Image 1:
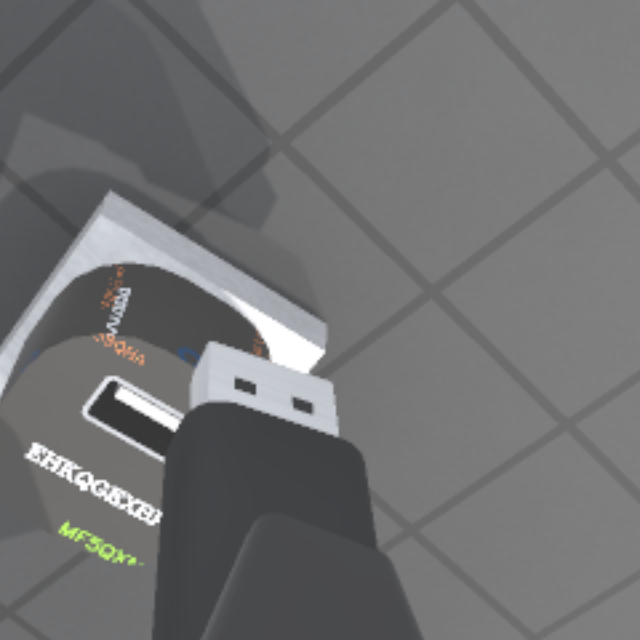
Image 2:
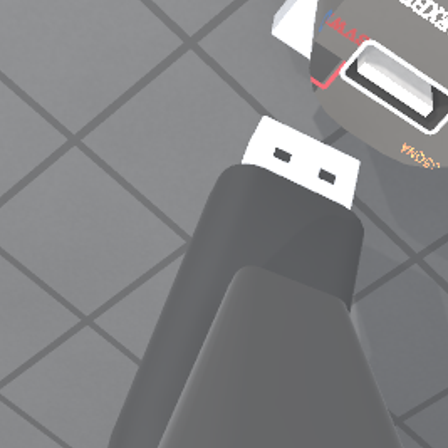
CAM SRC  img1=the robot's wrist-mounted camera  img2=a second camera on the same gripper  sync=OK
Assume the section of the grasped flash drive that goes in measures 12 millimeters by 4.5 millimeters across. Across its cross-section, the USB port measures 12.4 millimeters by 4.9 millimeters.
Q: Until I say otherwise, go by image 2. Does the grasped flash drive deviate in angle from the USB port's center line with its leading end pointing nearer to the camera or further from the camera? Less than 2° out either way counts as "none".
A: none
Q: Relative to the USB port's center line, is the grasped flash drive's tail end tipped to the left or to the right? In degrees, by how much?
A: Left, 6°
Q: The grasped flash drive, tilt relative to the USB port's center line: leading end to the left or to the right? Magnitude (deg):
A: Right, 6°
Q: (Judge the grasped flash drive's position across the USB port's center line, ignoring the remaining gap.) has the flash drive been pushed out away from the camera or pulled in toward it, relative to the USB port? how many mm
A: pushed out away from the camera, 7.3 mm
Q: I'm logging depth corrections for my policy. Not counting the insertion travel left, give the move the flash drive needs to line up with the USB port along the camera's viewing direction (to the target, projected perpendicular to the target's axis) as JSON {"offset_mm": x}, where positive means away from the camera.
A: {"offset_mm": -7.3}
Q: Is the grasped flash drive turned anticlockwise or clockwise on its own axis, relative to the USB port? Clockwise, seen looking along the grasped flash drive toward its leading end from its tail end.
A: Anticlockwise
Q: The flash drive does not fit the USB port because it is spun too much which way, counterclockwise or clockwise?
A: counterclockwise
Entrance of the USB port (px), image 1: (155, 428)
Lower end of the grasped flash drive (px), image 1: (262, 380)
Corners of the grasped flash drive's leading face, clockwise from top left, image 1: (209, 338), (333, 381), (313, 419), (190, 378)
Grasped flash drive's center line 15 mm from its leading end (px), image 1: (266, 483)
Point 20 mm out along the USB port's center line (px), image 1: (117, 576)
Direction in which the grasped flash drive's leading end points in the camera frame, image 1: [-0.08, -0.46, 0.88]
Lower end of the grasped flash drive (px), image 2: (304, 151)
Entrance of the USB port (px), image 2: (400, 88)
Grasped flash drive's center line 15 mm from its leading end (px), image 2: (280, 234)
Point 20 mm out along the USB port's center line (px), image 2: (406, 192)
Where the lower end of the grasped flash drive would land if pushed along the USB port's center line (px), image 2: (305, 140)
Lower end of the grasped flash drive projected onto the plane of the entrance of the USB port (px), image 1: (264, 365)
